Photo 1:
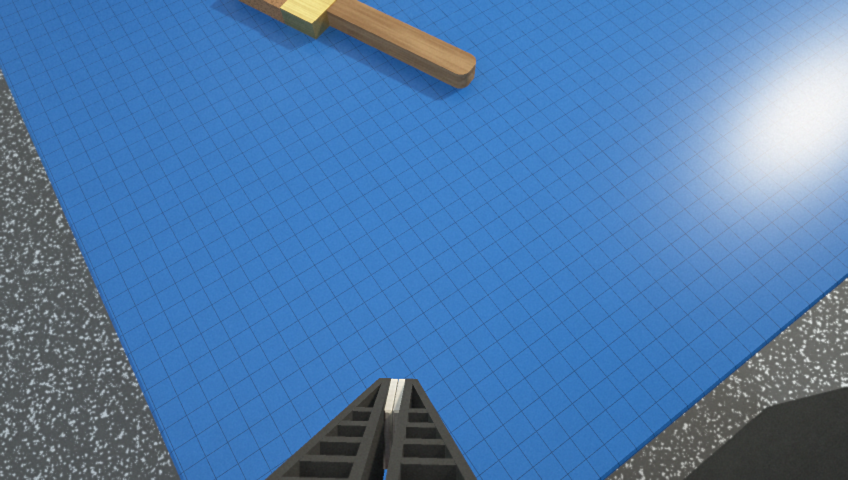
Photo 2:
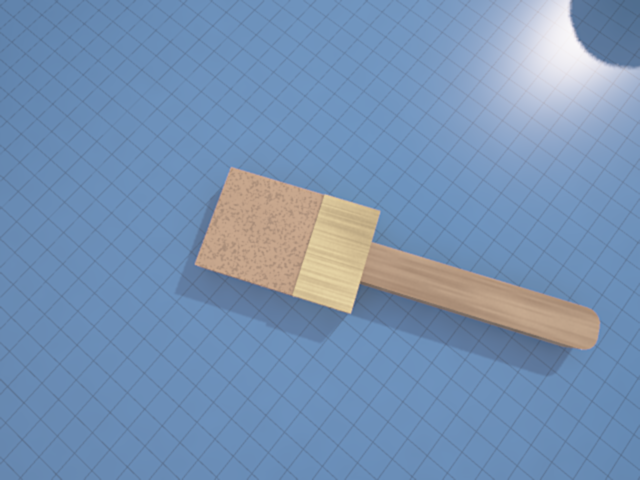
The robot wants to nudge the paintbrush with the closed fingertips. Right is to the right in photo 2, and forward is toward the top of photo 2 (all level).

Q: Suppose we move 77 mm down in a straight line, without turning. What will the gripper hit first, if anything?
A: Nothing
